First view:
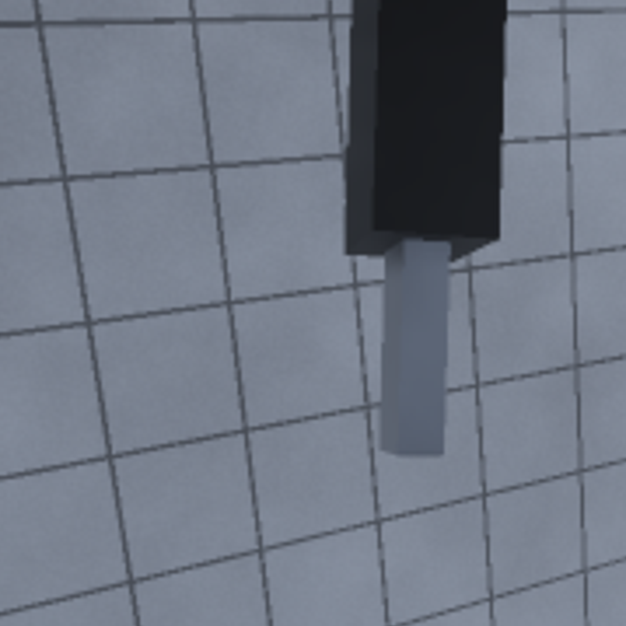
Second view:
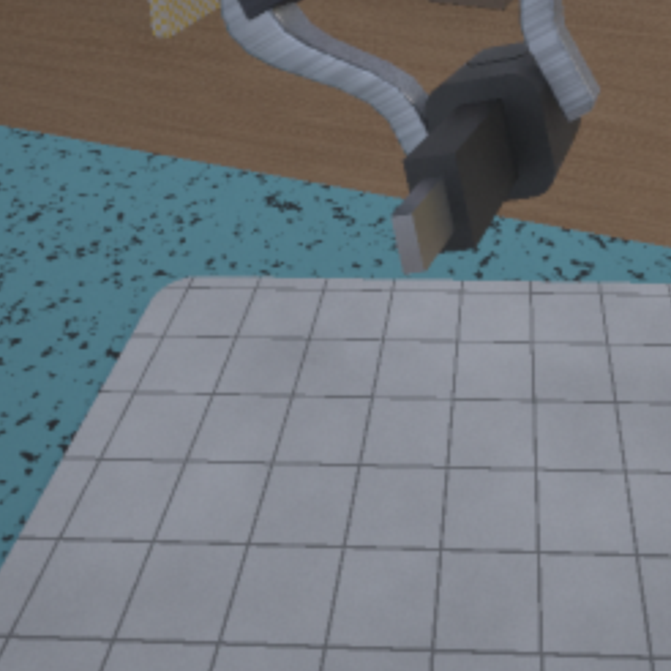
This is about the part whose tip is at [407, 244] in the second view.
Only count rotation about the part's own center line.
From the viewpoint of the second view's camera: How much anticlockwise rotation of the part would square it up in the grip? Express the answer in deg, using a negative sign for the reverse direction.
17

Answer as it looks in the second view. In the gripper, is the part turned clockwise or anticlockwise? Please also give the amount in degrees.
Clockwise, 17 degrees

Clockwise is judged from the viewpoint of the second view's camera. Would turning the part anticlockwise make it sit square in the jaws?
Yes
